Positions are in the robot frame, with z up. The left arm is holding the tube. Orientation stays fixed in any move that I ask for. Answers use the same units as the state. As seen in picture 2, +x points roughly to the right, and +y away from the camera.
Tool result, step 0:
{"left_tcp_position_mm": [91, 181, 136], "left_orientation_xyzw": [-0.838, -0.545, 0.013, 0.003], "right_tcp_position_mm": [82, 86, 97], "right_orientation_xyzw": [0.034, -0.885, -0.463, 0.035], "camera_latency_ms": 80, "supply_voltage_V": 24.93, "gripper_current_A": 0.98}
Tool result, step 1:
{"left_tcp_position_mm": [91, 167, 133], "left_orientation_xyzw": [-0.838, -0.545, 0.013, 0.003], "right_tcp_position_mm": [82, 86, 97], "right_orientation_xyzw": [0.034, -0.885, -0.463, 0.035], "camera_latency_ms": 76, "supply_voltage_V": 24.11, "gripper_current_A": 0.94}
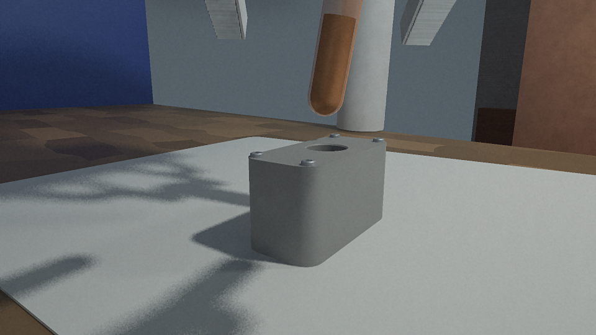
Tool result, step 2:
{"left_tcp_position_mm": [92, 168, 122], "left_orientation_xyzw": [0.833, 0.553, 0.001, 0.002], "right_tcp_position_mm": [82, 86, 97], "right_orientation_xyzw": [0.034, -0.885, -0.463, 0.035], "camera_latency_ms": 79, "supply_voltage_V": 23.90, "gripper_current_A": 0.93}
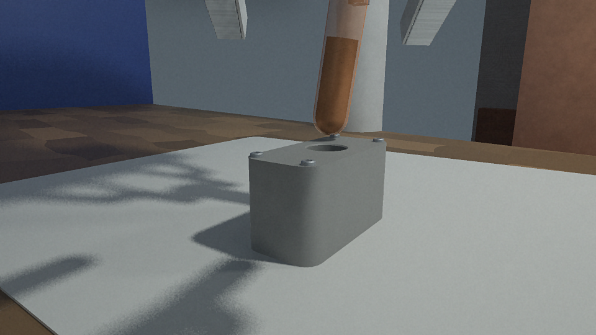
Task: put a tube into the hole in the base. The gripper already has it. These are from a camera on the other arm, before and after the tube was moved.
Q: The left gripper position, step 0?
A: [91, 181, 136]

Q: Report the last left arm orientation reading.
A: [0.833, 0.553, 0.001, 0.002]

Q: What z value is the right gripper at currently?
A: 97 mm
